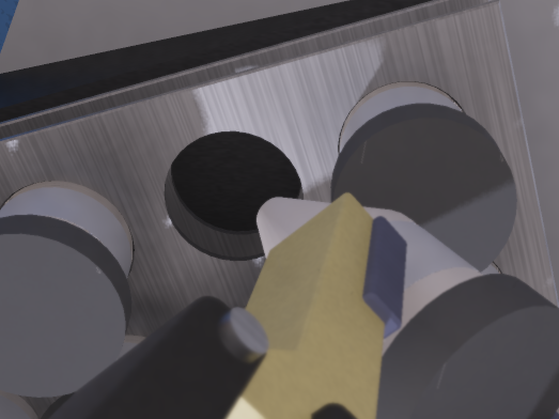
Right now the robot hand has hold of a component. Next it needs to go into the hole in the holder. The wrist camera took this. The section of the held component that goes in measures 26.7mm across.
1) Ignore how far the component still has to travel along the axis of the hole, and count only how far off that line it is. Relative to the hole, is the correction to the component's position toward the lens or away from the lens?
Away from the lens
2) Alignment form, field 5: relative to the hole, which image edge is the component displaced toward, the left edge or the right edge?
Right edge
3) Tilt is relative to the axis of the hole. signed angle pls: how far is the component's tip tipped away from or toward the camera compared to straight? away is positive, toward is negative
-7°
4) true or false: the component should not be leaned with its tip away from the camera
false
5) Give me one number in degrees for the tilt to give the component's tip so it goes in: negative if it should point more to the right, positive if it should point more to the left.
-33°
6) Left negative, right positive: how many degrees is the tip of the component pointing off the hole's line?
-33°
